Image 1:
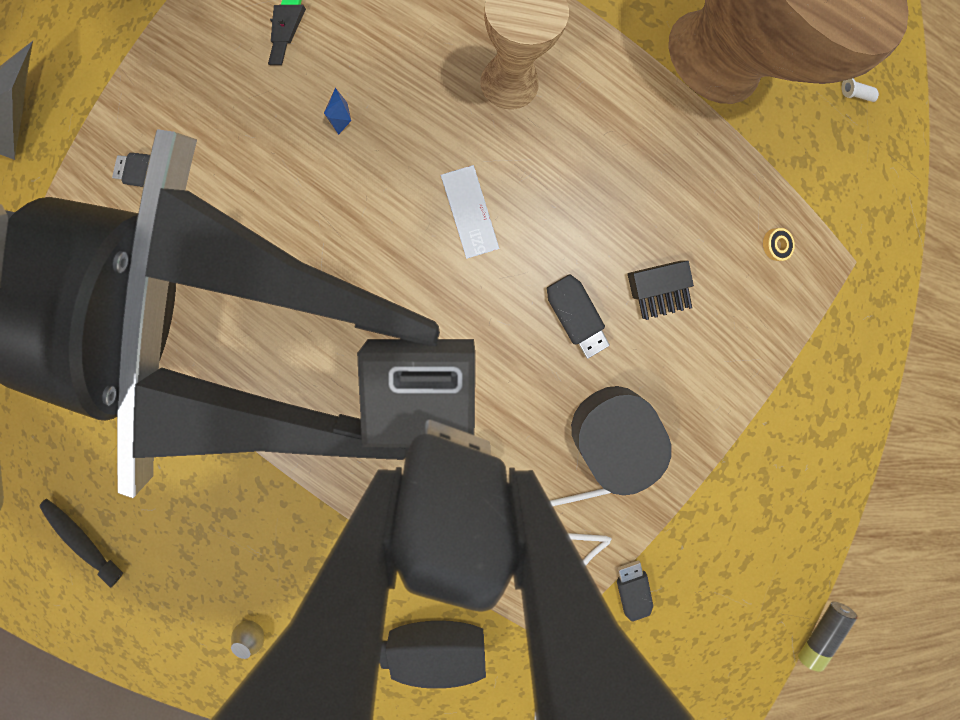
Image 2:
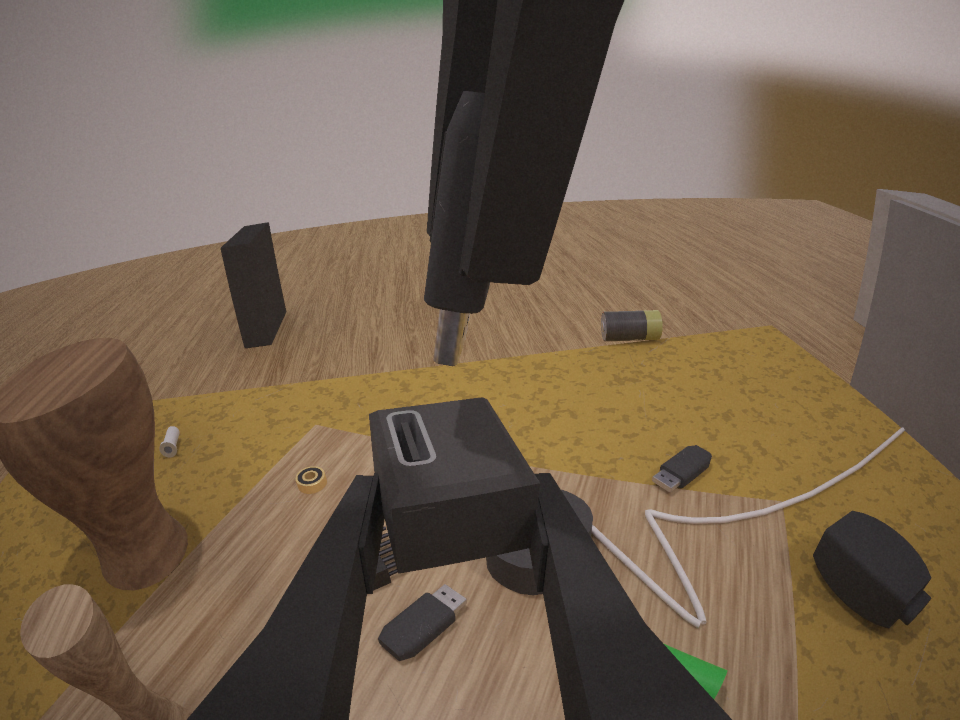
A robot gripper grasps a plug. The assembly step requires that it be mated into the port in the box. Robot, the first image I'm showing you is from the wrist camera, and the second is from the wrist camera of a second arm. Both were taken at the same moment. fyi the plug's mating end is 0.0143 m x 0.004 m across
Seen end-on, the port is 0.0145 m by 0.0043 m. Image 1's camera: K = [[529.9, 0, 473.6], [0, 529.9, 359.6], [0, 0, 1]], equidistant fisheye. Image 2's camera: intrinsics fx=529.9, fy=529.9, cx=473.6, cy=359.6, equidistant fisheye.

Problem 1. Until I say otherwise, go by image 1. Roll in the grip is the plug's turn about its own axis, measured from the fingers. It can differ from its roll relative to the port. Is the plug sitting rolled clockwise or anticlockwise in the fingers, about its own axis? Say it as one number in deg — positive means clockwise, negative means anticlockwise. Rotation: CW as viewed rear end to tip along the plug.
+22.5
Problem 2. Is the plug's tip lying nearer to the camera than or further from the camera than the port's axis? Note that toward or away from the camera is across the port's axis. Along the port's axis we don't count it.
further
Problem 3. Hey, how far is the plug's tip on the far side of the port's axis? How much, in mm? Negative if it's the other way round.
+8.0
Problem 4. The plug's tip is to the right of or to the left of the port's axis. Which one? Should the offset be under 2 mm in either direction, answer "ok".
right
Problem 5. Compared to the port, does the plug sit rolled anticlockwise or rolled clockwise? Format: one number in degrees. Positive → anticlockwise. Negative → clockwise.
-22.5
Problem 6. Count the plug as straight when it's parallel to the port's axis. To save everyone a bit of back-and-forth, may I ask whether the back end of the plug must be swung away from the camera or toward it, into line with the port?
Toward
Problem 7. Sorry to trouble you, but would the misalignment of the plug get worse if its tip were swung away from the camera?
No
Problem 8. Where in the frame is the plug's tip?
(456, 437)
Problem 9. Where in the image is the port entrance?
(425, 380)
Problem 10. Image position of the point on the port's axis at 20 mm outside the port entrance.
(418, 411)
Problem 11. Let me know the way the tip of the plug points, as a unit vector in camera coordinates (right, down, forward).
[-0.02, -0.38, 0.92]
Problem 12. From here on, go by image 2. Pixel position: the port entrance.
(409, 436)
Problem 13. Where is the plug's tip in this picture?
(450, 348)
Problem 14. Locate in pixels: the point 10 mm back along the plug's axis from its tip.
(458, 293)
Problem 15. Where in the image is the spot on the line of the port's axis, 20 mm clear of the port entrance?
(405, 325)
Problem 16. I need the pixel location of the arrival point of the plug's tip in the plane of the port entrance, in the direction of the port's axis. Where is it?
(450, 408)
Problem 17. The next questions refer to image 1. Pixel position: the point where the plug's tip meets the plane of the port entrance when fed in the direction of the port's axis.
(456, 416)
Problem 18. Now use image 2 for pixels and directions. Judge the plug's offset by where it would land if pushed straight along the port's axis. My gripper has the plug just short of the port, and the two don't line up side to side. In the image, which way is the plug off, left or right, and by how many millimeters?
Right, 7.1 mm
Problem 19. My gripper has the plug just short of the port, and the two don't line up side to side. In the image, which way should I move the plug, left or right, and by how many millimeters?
Left, 7.1 mm
